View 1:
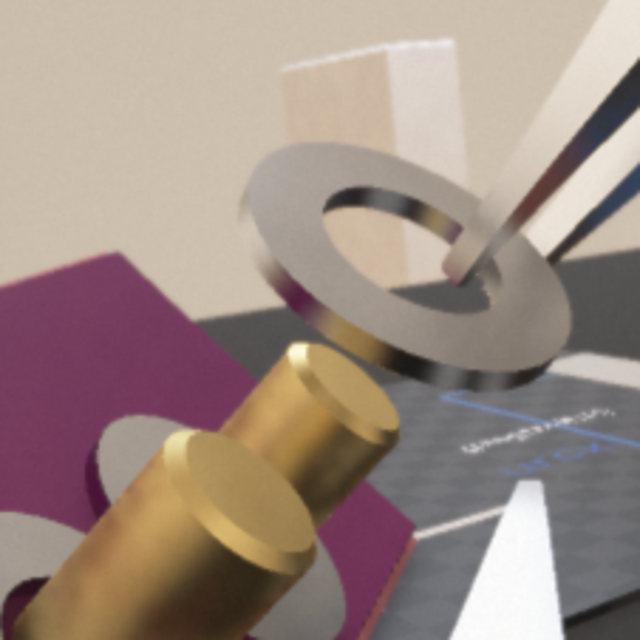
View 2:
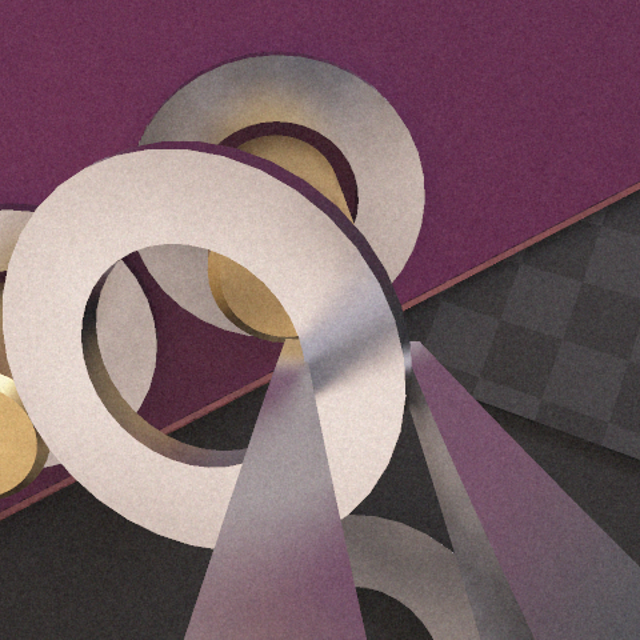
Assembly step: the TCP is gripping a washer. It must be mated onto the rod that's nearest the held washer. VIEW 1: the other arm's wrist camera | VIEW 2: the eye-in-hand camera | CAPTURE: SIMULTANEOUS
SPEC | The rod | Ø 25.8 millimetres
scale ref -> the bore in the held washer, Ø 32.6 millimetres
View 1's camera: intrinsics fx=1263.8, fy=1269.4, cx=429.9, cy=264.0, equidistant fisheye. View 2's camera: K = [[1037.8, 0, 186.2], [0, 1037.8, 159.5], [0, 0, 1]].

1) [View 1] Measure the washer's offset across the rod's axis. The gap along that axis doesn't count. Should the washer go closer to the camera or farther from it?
Farther
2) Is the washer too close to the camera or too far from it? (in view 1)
Too close
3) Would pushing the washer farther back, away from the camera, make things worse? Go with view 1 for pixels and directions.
No
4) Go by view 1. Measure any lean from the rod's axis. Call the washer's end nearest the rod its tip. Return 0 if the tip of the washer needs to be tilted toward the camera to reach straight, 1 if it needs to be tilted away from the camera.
0
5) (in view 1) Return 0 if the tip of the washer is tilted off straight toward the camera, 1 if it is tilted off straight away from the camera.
1
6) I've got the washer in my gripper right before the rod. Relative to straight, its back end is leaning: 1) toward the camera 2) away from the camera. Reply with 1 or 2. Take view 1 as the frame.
1
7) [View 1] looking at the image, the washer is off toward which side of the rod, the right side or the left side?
the left side
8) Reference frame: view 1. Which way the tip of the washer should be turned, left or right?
It should be turned to the left.
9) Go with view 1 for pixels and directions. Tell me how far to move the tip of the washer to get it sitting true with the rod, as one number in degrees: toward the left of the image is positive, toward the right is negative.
11°
